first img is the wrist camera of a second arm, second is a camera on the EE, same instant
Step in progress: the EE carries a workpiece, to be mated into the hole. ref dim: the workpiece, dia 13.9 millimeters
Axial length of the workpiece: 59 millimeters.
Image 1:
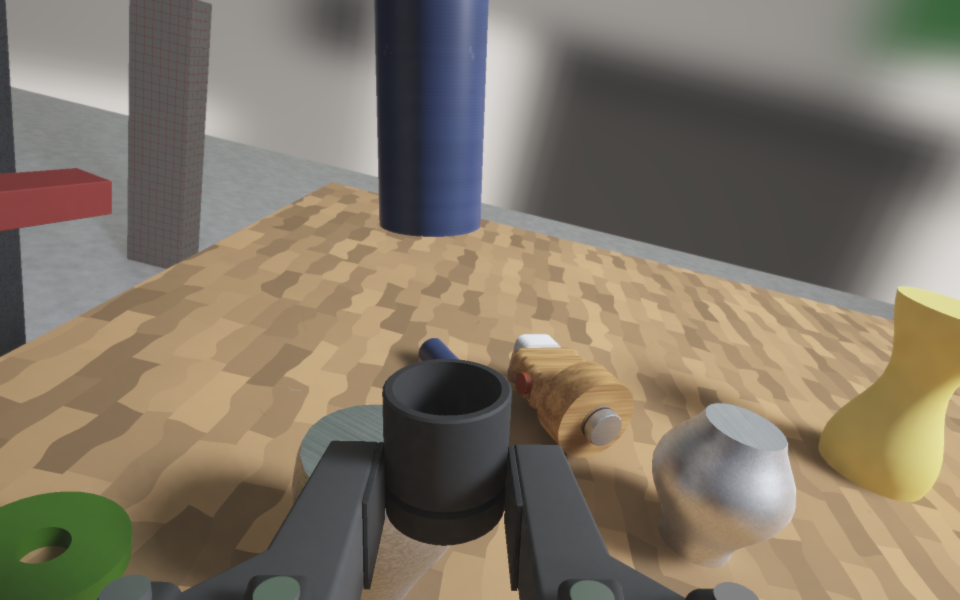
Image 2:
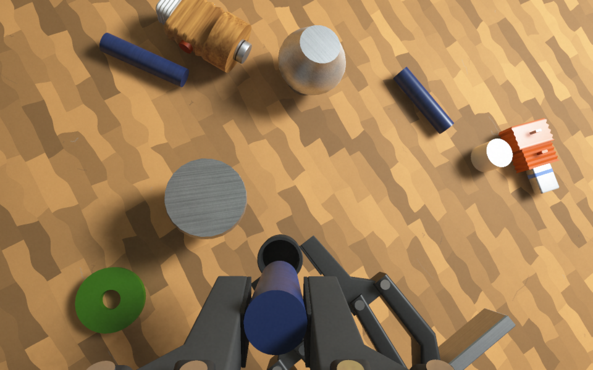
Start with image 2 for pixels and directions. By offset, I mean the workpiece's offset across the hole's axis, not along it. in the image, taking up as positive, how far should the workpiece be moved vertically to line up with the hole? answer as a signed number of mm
+4.6 mm
